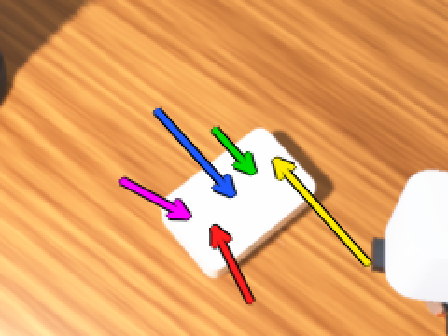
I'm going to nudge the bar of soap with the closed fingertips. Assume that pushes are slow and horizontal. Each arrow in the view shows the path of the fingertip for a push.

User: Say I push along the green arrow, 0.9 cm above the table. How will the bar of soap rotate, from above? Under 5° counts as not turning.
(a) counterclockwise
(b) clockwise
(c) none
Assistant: b
